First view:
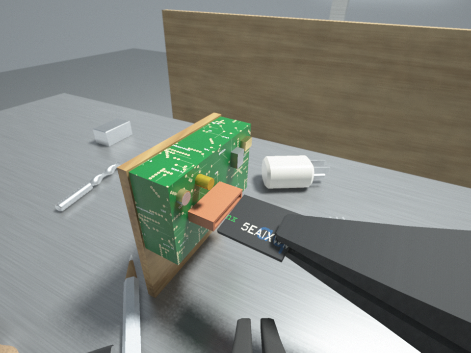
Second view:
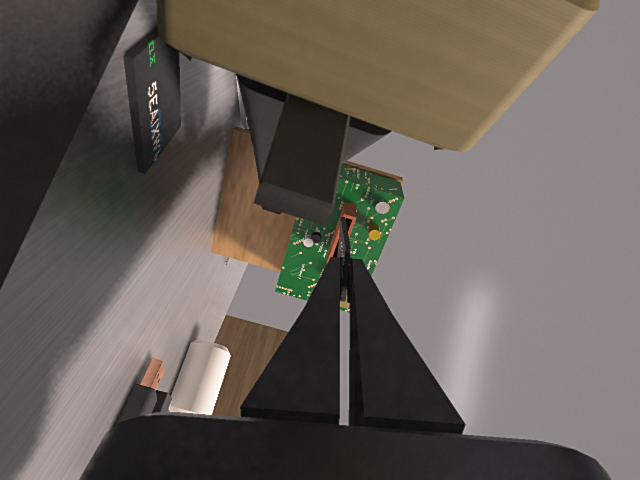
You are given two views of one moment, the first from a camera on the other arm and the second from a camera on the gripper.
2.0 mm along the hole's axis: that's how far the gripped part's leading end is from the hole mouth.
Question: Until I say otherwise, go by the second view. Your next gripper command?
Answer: Swing the gripped part's rear end 5.4° left and 4.0° farther from the camera, pivoting on its leading end. Twist it 13.1° clockwise, as seen from its rear end. Move the gripped part 1.3 mm farther from the camera. Then slide it straight in.
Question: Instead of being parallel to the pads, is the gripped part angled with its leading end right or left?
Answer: Left
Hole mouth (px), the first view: x=229, y=209
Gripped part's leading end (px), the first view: x=231, y=212
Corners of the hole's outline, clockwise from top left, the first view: x=241, y=193, x=240, y=197, x=215, y=227, x=215, y=222
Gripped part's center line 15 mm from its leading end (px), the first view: x=258, y=223
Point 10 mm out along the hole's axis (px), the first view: x=247, y=216
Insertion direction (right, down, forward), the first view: [-0.88, -0.28, 0.38]
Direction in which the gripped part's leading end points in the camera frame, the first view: [-0.83, -0.26, 0.49]
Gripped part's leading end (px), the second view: x=340, y=241
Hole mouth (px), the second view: x=341, y=241
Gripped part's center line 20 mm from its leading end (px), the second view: x=343, y=261
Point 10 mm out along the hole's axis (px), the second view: x=340, y=252
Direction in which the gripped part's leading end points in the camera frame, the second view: [-0.02, -0.43, 0.90]
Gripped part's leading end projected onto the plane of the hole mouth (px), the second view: x=341, y=239
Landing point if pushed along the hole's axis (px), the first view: x=227, y=211
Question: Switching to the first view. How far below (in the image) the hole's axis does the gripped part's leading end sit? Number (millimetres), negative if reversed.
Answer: 1.2
